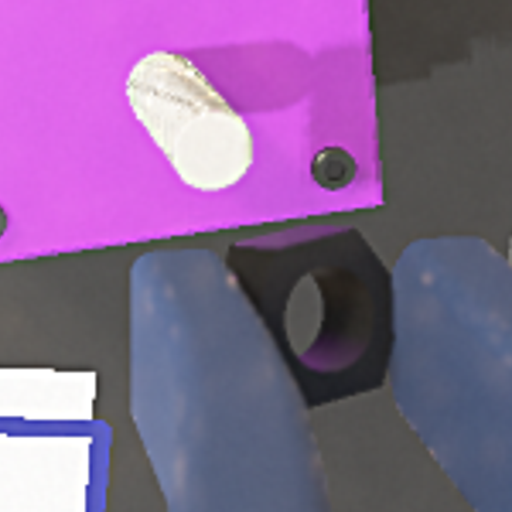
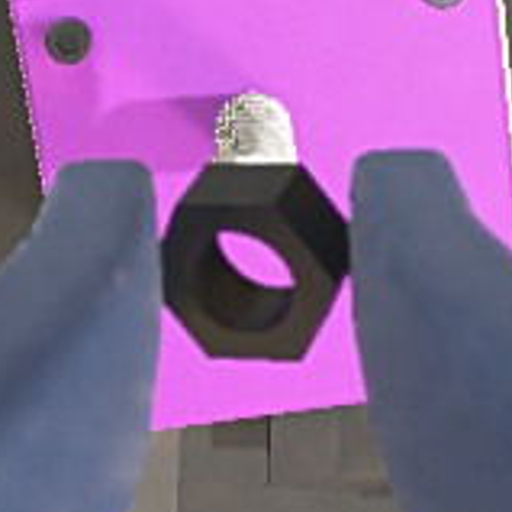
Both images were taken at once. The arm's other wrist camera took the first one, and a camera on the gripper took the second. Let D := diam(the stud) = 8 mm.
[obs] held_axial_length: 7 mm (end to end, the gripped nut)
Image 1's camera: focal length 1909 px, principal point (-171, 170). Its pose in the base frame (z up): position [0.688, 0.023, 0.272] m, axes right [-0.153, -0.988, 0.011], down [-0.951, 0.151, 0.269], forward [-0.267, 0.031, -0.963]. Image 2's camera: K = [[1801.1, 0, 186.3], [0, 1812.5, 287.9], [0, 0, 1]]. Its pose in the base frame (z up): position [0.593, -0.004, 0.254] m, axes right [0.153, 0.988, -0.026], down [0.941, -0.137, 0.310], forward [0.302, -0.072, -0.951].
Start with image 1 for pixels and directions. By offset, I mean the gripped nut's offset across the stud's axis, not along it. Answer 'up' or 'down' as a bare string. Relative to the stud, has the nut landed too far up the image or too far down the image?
down
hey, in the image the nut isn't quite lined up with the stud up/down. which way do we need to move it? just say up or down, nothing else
up
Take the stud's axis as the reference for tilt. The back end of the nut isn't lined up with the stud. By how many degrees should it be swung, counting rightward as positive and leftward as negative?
-20°
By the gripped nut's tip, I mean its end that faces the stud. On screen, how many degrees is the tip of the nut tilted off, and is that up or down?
14°, down
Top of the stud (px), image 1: (213, 151)
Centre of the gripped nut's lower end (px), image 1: (279, 311)
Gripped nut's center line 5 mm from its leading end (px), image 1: (316, 316)
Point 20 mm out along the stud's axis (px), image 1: (261, 211)
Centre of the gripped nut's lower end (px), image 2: (270, 237)
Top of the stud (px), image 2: (256, 197)
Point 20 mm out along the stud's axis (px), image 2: (259, 263)
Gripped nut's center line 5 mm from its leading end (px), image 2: (247, 272)
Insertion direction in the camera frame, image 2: [0.03, -0.31, 0.95]
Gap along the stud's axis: 30.6 mm
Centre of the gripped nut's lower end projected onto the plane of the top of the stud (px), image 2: (264, 140)
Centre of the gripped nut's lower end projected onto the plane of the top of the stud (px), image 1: (204, 203)
